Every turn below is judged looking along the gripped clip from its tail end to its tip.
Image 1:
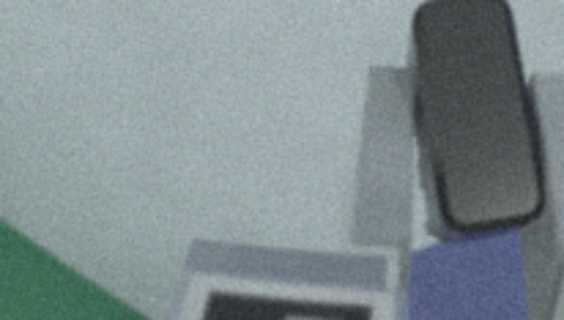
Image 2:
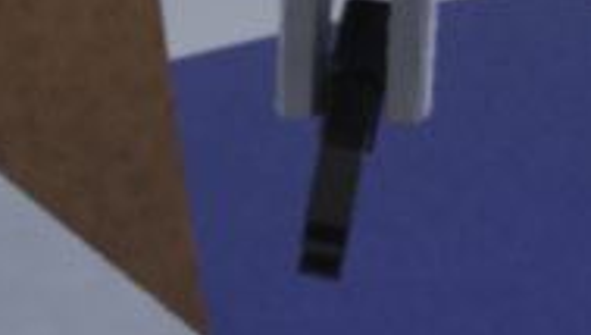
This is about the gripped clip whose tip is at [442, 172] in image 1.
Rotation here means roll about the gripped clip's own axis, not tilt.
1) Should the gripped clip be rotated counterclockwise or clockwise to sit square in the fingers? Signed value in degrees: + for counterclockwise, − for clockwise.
-11
